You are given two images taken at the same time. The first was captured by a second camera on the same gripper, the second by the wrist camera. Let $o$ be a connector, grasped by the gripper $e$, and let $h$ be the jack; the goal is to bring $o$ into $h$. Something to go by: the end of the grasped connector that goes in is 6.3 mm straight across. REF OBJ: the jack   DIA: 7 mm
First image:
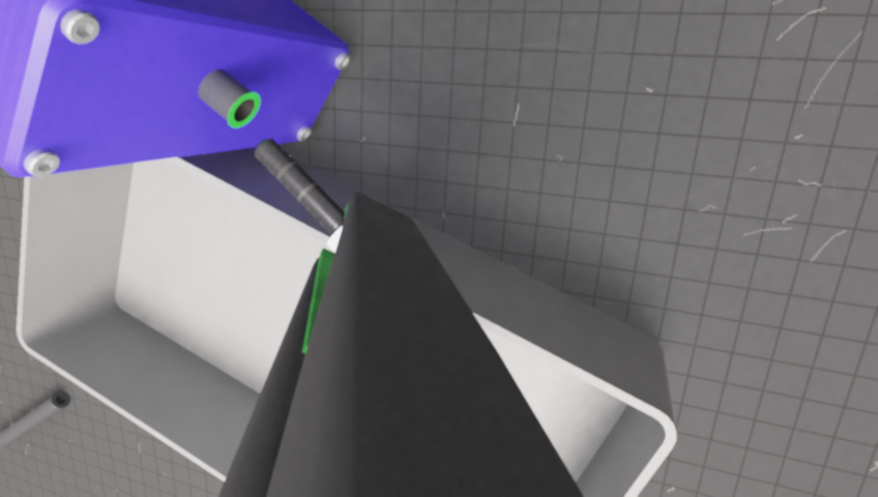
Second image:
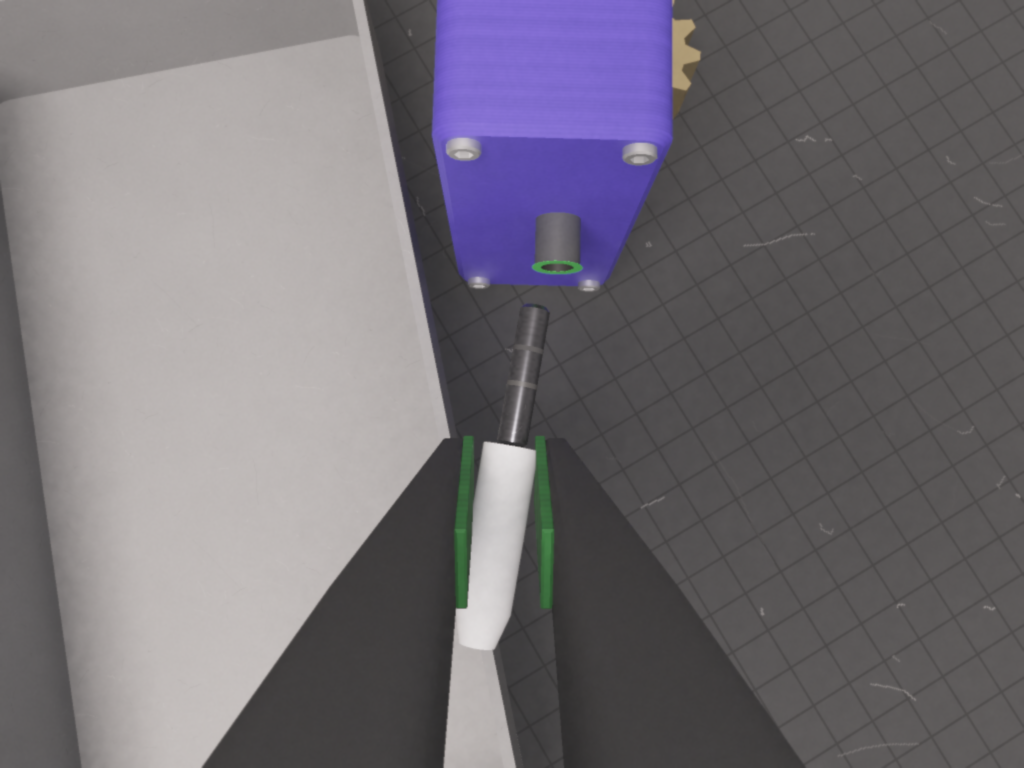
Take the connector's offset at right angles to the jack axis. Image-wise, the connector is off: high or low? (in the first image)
Low
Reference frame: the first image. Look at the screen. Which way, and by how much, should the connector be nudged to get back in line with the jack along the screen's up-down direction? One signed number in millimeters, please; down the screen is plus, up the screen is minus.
-4 mm
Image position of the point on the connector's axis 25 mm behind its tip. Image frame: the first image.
(330, 215)
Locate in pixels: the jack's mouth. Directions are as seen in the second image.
(557, 267)
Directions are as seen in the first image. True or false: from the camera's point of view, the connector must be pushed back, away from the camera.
False
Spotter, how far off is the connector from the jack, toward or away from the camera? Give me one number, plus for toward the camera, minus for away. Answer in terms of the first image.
-2 mm
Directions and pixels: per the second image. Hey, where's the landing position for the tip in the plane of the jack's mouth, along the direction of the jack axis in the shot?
(536, 266)
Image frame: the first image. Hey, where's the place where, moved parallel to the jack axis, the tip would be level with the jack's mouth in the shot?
(237, 124)
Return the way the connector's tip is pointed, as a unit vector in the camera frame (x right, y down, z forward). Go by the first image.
[-0.70, -0.72, 0.00]
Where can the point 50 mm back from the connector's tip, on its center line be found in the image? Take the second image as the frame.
(494, 543)
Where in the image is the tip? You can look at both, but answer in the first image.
(261, 144)
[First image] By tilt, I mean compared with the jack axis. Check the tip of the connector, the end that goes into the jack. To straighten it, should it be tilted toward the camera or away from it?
Away from it
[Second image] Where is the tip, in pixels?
(535, 306)
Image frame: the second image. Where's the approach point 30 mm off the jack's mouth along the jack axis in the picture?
(554, 408)
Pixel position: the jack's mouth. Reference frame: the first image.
(244, 110)
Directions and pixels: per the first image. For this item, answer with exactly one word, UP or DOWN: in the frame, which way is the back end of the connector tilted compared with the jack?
DOWN
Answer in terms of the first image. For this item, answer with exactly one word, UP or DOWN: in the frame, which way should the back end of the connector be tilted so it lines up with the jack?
UP
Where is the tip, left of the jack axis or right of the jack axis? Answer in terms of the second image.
Left
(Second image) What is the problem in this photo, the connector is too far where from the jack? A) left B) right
A
